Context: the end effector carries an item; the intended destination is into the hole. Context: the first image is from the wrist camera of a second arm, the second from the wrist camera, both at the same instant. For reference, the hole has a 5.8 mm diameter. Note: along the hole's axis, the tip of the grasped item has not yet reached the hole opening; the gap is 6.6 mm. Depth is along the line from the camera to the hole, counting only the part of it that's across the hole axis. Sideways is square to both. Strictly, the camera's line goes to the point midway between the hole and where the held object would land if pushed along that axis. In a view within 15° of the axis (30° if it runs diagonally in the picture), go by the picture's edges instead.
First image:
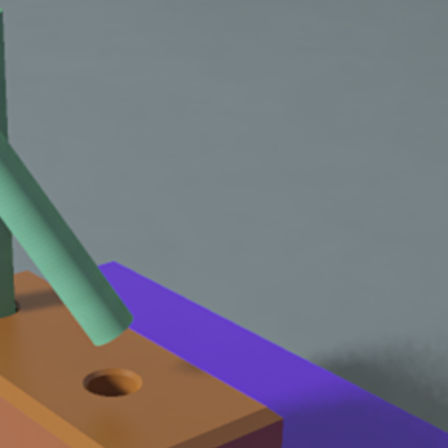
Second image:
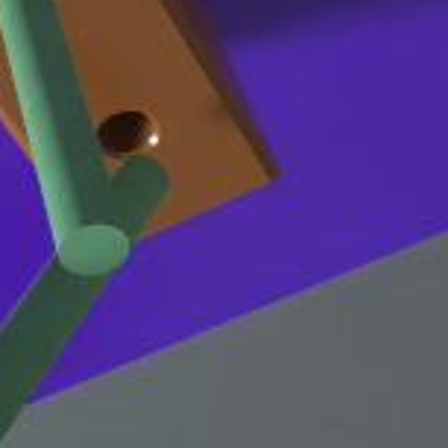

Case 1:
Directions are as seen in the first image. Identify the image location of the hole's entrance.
[112, 382]

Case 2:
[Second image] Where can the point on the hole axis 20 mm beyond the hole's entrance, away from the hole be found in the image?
[173, 272]

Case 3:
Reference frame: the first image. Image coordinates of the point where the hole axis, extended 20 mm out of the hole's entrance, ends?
[111, 217]

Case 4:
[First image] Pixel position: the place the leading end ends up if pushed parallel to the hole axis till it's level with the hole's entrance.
[114, 382]

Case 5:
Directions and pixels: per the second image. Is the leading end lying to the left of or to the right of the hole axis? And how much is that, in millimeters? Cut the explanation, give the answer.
Right, 0.2 mm

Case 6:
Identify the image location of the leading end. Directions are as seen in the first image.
[114, 330]

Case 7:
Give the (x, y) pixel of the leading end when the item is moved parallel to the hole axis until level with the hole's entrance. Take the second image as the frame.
[129, 134]

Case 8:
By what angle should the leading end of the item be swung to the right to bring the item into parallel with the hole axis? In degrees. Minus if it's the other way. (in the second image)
-28.3

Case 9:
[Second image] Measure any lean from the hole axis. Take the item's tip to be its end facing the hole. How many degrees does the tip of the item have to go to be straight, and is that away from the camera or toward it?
19.9°, toward the camera

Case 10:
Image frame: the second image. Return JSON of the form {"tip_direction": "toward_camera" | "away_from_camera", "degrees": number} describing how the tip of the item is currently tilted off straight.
{"tip_direction": "away_from_camera", "degrees": 19.9}

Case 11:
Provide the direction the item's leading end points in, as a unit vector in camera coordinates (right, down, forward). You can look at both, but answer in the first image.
[0.54, 0.78, 0.30]

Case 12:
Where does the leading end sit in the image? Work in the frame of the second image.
[143, 177]

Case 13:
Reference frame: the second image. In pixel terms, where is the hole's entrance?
[127, 134]

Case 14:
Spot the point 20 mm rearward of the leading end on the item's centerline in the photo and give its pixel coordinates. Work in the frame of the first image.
[8, 185]

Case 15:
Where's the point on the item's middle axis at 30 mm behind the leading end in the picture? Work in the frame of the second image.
[24, 347]

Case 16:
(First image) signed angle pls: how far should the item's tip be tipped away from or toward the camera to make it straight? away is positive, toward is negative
+4.9°

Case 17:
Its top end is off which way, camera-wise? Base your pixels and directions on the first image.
Away from the camera.
